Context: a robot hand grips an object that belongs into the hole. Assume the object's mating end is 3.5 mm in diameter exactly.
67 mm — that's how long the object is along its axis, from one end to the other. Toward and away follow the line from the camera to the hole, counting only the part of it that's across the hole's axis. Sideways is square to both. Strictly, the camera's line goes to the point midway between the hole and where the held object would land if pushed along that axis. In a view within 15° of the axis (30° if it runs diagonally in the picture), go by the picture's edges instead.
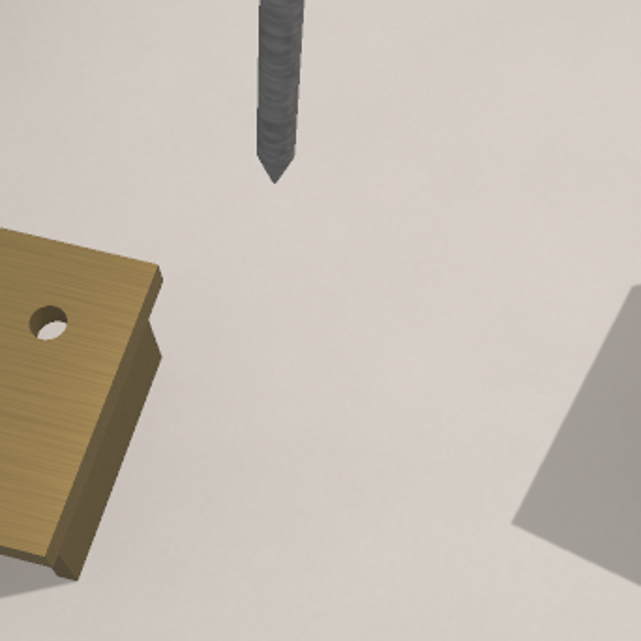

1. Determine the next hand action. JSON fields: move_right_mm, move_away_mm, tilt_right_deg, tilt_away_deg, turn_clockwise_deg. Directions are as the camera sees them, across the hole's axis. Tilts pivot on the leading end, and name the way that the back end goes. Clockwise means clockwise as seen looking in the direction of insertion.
{"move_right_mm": -28.4, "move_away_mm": 25.5, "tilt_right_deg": -5, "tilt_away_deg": 3, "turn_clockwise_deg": 0}
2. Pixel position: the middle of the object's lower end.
(274, 180)
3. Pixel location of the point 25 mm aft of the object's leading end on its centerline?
(281, 21)
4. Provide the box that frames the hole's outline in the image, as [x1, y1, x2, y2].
[28, 305, 67, 339]
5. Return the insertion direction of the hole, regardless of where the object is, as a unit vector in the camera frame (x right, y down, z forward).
[-0.01, 0.45, 0.89]
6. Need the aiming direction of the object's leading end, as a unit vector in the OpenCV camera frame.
[-0.12, 0.42, 0.90]
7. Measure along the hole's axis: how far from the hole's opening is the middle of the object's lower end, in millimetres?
57.2 mm
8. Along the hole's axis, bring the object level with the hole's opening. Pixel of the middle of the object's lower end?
(313, 417)
